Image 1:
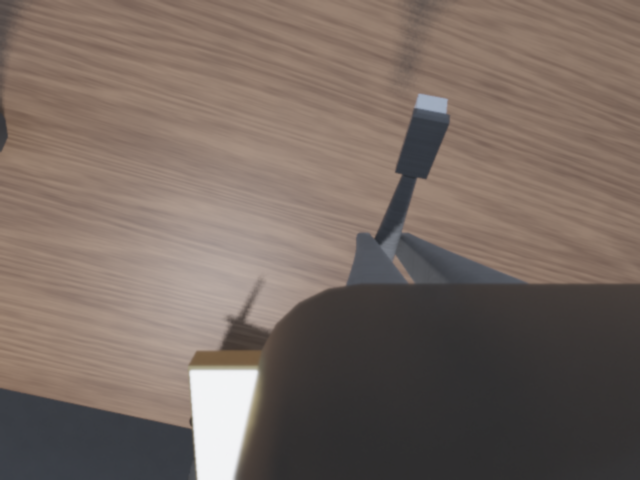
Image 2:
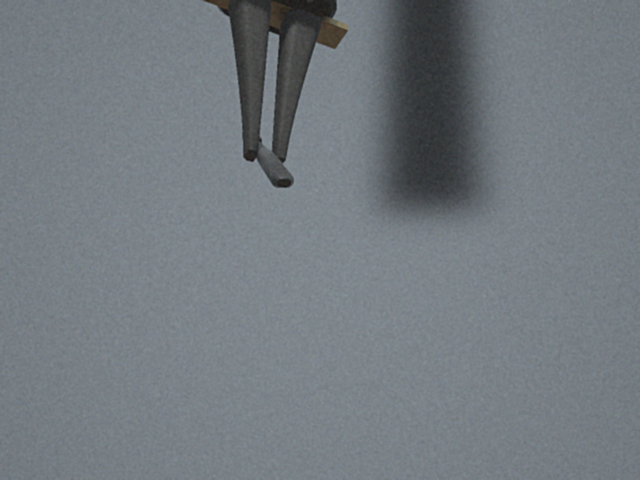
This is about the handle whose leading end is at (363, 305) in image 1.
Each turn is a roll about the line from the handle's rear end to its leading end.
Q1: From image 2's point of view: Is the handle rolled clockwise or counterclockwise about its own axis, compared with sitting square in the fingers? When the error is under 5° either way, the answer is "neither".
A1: Counterclockwise
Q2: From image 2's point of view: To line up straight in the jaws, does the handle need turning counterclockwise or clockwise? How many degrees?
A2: Clockwise, 13.7°
